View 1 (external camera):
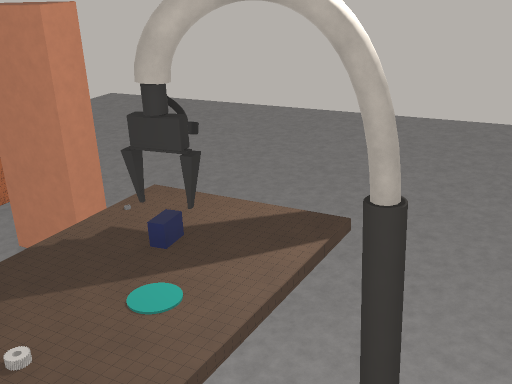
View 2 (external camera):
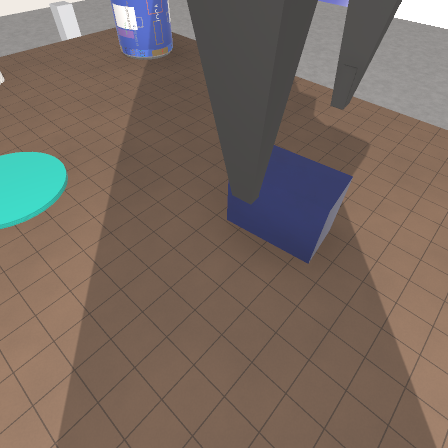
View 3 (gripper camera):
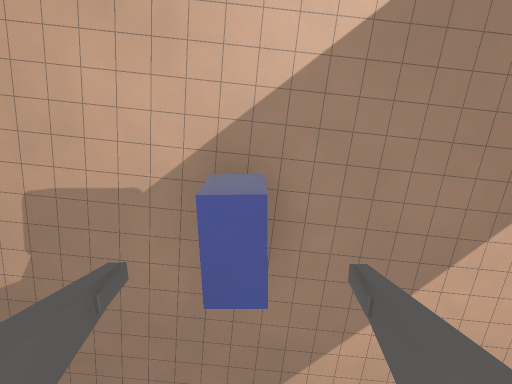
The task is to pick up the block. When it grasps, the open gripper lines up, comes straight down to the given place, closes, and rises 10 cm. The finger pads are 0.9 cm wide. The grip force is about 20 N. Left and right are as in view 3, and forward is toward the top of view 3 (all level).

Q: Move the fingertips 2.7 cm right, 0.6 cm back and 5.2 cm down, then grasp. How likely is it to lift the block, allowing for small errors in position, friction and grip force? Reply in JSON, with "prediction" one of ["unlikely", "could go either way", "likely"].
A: {"prediction": "could go either way"}

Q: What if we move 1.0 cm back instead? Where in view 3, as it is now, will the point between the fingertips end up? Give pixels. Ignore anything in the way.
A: (237, 290)

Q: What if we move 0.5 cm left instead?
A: (225, 271)

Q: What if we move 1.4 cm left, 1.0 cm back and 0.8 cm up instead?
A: (204, 302)

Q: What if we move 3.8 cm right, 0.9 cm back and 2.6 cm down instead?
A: (312, 260)
